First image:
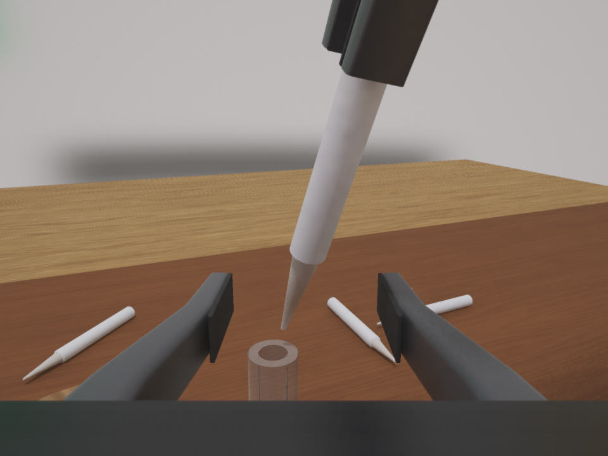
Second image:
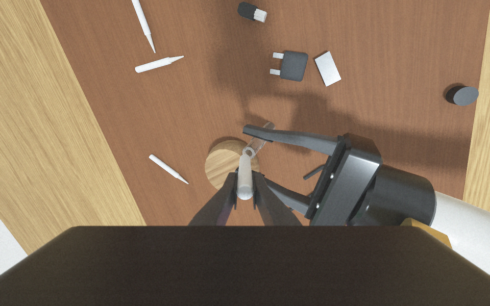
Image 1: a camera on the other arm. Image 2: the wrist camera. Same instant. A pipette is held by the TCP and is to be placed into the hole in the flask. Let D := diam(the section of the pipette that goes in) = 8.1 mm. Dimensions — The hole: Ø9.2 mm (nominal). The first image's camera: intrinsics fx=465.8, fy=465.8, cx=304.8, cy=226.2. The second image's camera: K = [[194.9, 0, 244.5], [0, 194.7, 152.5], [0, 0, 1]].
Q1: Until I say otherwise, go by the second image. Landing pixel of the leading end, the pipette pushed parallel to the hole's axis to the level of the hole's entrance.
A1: [246, 150]

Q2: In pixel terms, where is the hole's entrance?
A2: [248, 153]

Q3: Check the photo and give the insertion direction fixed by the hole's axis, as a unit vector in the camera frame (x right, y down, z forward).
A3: [0.33, -0.37, 0.87]

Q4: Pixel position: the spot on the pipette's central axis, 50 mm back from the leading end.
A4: [244, 164]

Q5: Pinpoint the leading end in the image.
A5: [244, 152]

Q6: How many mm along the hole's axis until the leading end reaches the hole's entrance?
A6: 6.9 mm

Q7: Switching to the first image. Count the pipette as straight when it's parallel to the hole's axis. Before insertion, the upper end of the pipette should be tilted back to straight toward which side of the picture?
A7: Left

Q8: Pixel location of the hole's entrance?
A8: [273, 352]

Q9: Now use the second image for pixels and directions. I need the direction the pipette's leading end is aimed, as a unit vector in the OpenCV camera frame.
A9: [0.00, -0.23, 0.97]

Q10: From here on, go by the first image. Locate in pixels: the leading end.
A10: [283, 328]

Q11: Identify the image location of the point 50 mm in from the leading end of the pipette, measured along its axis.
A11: [327, 193]

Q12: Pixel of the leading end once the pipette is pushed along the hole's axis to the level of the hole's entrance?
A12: [283, 348]

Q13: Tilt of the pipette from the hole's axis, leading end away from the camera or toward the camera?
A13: Away

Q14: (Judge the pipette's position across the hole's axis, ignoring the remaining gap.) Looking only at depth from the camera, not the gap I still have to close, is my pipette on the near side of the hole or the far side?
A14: It's on the far side.

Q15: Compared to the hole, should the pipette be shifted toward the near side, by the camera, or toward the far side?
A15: Toward the near side, 2.6 mm.

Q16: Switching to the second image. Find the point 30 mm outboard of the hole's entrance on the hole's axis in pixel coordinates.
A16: [239, 163]
